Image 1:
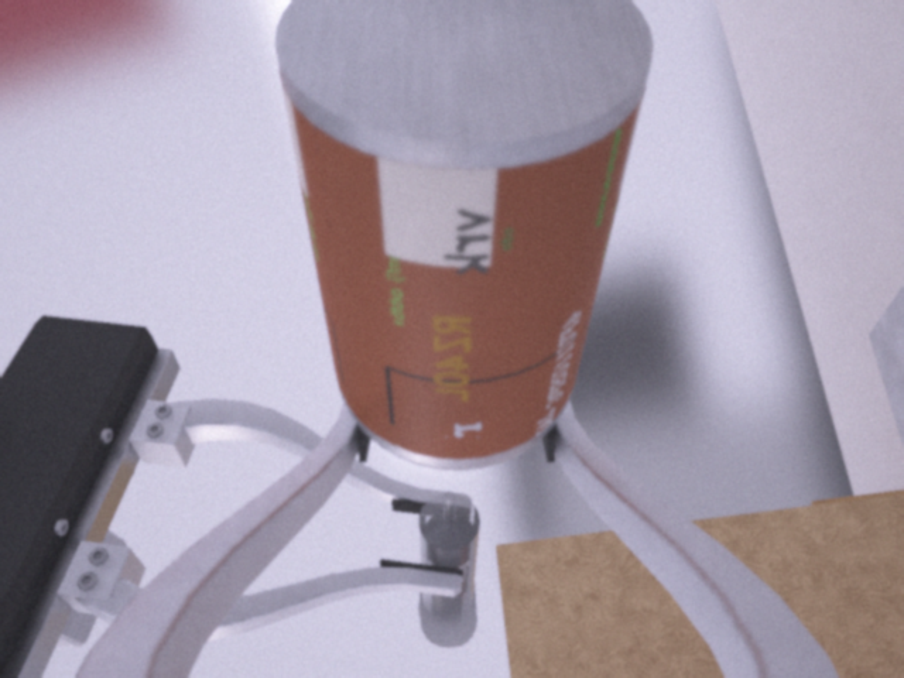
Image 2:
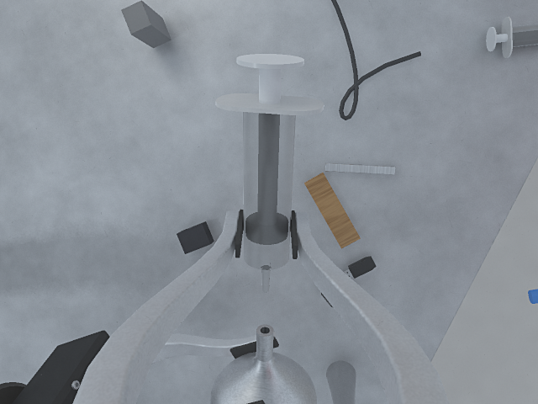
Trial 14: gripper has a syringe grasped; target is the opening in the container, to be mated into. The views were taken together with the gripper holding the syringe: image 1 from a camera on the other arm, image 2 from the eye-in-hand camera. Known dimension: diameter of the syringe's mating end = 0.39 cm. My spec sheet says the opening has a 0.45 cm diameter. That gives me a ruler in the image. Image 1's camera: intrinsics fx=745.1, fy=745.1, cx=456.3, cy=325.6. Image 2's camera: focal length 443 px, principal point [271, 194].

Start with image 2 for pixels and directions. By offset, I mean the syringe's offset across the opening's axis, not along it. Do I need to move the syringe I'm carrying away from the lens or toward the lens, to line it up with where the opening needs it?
I need to move it away from the lens.

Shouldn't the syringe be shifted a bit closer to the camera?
No
